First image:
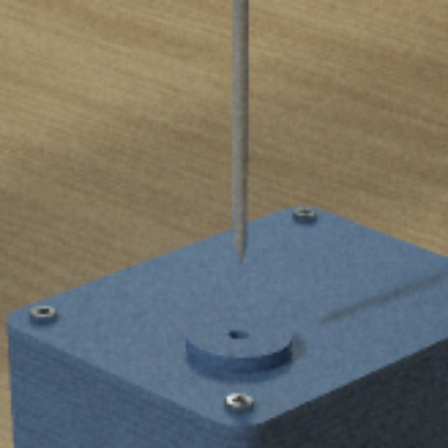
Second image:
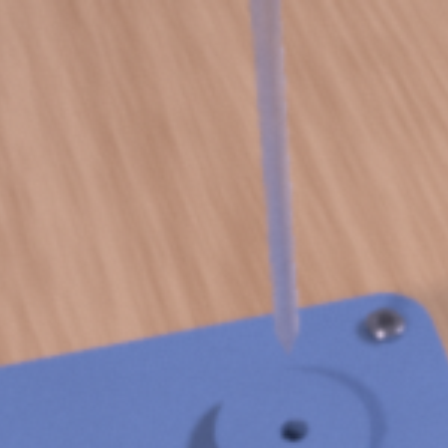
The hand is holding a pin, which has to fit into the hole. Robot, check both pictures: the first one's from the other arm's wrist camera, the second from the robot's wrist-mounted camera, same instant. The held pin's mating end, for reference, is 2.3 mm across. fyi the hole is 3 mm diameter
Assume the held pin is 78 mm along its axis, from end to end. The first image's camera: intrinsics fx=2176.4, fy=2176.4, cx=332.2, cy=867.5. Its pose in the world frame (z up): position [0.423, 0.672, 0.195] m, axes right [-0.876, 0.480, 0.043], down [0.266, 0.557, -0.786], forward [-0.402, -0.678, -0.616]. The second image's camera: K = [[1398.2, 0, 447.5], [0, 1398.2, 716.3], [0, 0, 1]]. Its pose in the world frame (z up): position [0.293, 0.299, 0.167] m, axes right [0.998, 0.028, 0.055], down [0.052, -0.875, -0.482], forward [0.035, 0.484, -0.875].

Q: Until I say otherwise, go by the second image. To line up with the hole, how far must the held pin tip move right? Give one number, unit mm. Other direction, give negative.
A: 0.0

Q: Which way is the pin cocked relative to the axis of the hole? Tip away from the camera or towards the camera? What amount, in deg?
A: away, 2.1°

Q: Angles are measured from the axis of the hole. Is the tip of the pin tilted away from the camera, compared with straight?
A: Yes

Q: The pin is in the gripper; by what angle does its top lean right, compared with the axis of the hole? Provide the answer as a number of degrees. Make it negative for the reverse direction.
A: -0.2

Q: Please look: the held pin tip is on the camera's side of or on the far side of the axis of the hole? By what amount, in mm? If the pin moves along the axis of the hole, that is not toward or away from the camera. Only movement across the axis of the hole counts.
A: 0.0 mm
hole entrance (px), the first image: (239, 334)
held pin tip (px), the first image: (240, 264)
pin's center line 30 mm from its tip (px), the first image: (239, 58)
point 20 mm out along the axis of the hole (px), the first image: (241, 206)
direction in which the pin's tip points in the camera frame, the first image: [-0.02, 0.81, 0.59]
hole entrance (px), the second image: (293, 429)
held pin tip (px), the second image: (288, 353)
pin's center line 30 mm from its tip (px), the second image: (270, 90)
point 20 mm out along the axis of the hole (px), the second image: (284, 284)
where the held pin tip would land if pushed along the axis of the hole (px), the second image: (293, 429)
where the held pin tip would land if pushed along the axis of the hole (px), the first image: (239, 334)

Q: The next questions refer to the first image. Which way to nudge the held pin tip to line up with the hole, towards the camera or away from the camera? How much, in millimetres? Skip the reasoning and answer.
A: 0.0 mm

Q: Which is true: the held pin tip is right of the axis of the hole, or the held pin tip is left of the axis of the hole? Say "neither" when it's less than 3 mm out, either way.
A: neither
